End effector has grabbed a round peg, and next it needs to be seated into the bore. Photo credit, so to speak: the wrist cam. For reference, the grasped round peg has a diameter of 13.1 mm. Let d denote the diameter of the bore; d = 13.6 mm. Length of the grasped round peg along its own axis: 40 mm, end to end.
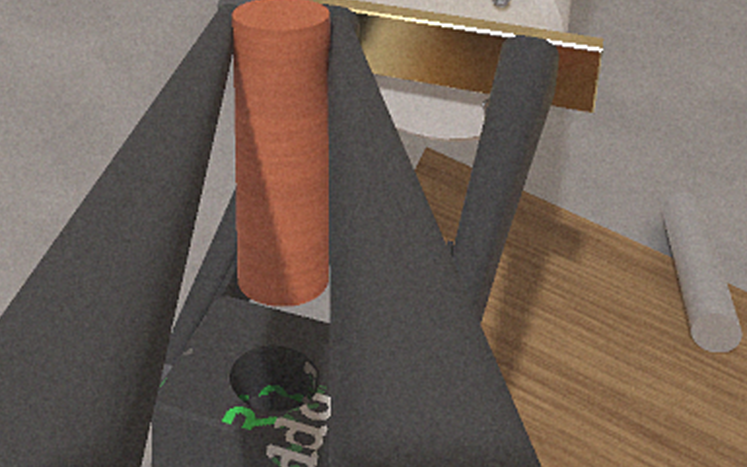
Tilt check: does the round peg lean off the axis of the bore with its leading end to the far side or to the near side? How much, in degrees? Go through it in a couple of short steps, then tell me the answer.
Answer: If it were straight, the round peg would be seen about 55° from end-on
It's seen about 56° from end-on
Its tail end leans 56 - 55 = 1° to the far side, so its leading end points to the near side
Answer: near side, 1 degree
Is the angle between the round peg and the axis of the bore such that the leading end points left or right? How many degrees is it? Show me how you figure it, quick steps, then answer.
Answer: Leading end at (283, 277)
30 mm back along its center line: (281, 81)
If it were straight, that would be at (293, 83)
The difference has a component of 12.4 px left
At about 7.32 px/mm, that's 12.4 / 7.32 = 1.7 mm
Its tail end leans asin(1.7 / 30) = 3° that way, so its leading end points right
Answer: right, 3 degrees
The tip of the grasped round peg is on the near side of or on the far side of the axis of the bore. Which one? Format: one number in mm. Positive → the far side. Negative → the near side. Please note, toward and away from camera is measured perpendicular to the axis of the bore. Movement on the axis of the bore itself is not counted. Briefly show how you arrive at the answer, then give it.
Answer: Leading end at (283, 277), bore at (274, 377)
Gap along the axis ≈ 18.5 mm
Pushed straight in, it lands at (277, 388)
Its miss has a component of 10.7 px to the near side
Scale that way ≈ 4.94 px/mm
Offset = 10.7 / 4.94 = 2.2 mm
Answer: -2.2
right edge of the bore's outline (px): (319, 379)
